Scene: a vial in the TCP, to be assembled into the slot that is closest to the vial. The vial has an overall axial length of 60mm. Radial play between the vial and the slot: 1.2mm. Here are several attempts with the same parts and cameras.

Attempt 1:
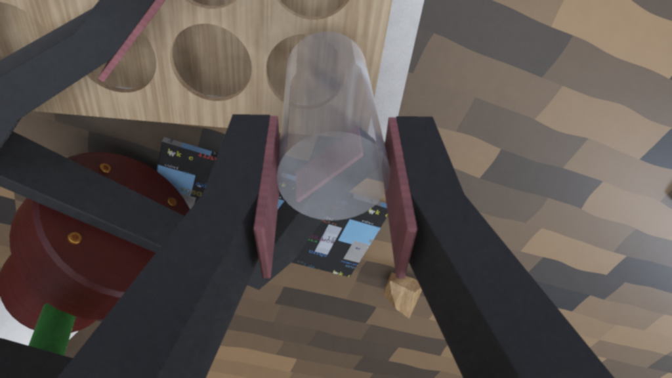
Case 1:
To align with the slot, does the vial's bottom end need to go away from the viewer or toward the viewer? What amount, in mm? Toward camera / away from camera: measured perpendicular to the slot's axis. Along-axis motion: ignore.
7.0 mm away
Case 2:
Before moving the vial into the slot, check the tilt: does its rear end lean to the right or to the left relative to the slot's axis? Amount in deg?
1.5° right
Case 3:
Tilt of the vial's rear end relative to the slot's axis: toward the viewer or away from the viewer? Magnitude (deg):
2.2° away
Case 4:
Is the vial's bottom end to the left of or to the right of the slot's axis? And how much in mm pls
7.6 mm right
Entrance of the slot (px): [305, 73]
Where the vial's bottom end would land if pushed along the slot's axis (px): [326, 56]
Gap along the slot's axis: 12.0 mm

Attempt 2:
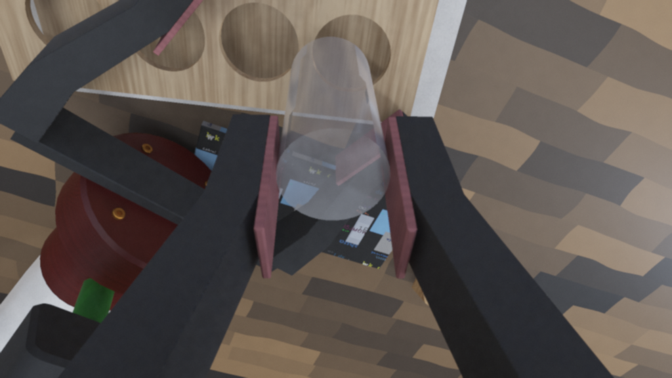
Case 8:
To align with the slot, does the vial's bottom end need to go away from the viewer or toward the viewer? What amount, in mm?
1.0 mm toward
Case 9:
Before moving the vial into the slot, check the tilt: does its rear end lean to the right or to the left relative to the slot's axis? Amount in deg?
2.6° right
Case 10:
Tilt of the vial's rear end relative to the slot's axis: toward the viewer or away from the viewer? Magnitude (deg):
0.4° away
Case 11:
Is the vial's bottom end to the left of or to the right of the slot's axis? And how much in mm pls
7.3 mm left
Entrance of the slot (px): [351, 55]
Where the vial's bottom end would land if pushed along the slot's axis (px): [331, 57]
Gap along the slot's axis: 16.5 mm

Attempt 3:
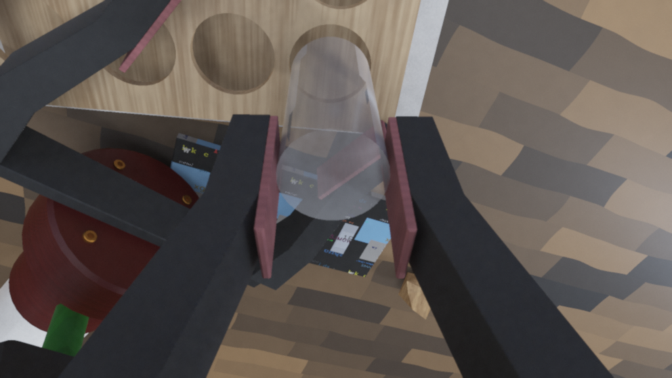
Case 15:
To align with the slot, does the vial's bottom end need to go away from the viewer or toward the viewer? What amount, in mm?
0.0 mm
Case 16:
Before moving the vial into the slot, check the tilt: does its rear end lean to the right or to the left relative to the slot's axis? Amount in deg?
0.0°
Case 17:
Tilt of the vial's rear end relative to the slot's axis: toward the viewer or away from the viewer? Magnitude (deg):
0.0°
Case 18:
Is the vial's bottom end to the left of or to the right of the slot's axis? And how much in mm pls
0.0 mm
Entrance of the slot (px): [330, 65]
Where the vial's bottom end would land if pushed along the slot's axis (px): [330, 65]
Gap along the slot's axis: 8.0 mm

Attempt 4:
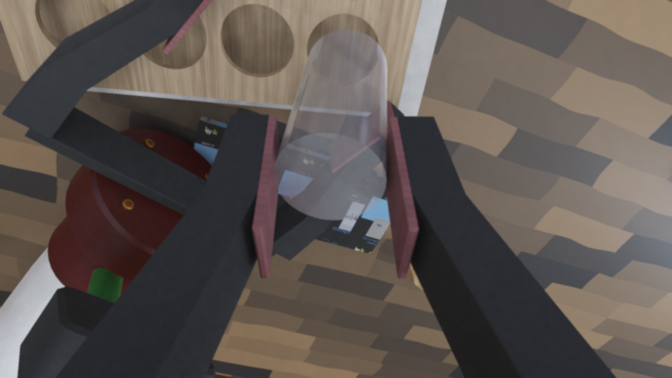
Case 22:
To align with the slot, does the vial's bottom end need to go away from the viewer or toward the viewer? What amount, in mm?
5.8 mm away
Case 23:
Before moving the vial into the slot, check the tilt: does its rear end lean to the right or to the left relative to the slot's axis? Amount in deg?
6.7° left
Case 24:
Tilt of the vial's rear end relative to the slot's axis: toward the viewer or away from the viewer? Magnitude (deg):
2.7° away
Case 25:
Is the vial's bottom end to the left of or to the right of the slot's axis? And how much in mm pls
0.9 mm right
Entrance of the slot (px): [343, 51]
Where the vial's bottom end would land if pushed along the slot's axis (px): [343, 36]
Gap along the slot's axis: 30.8 mm

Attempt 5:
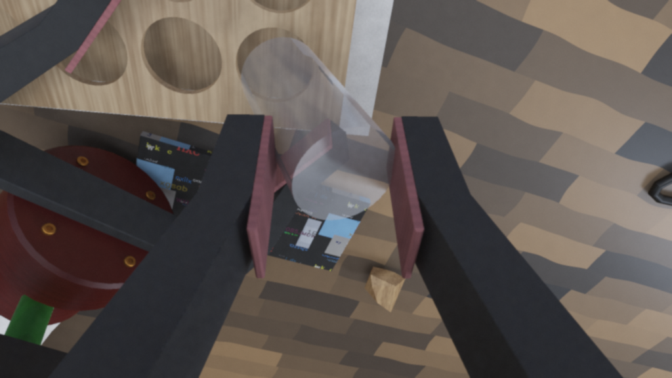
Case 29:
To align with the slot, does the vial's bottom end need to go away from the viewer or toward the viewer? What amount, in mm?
5.3 mm away
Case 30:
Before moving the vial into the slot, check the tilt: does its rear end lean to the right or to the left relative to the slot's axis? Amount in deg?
19.2° right
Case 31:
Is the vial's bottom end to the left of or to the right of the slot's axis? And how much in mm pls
2.6 mm right
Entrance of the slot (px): [274, 66]
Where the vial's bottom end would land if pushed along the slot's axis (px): [284, 55]
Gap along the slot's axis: 18.9 mm

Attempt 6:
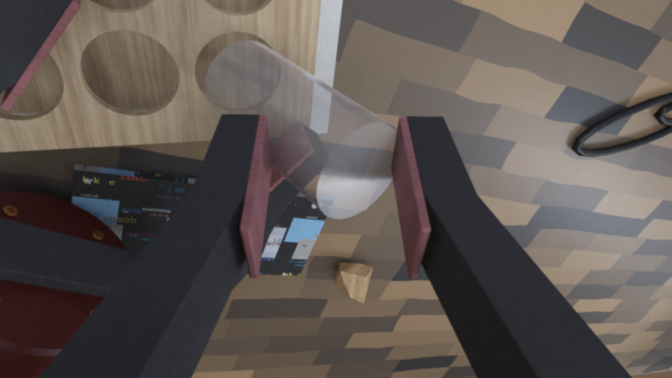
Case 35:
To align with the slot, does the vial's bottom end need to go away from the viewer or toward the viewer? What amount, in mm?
2.5 mm away
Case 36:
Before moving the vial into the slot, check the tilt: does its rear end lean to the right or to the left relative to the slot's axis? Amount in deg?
20.6° right
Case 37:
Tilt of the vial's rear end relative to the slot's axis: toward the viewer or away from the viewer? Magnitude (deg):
4.7° away
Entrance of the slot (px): [238, 74]
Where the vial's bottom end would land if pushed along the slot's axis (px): [238, 67]
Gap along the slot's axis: 11.6 mm

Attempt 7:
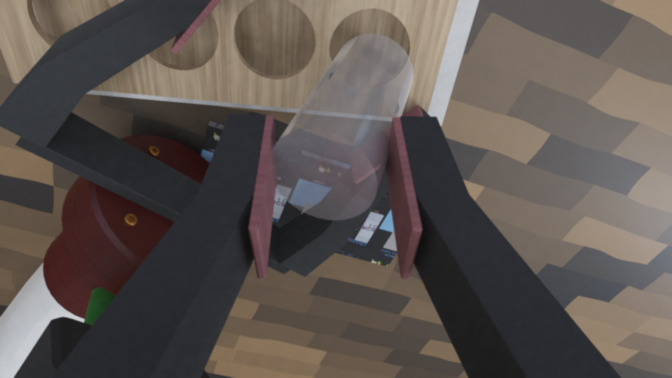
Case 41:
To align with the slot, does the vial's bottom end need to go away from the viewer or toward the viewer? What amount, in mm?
2.0 mm toward
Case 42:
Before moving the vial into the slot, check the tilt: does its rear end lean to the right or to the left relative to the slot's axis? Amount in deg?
17.0° left
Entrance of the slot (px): [369, 50]
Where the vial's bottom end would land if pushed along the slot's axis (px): [369, 55]
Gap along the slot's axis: 15.3 mm
